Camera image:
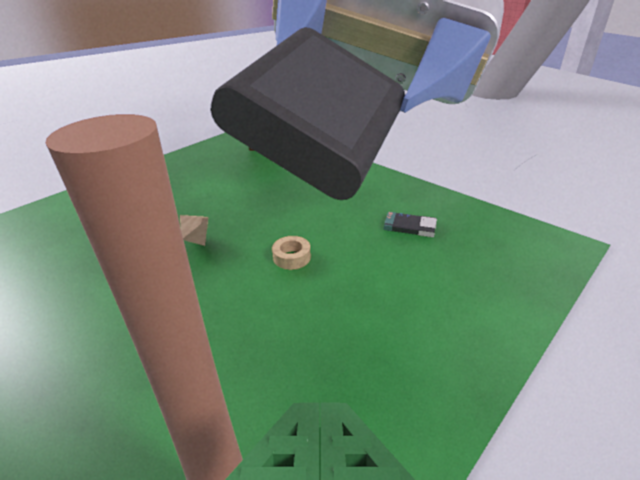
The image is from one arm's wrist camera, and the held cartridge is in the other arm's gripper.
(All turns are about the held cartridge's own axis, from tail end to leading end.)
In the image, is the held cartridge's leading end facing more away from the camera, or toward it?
toward

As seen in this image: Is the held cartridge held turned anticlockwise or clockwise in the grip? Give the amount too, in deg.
13.8° clockwise

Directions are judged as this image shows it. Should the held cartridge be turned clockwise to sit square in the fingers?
no

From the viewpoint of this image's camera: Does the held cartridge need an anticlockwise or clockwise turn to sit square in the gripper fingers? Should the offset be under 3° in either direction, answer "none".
anticlockwise
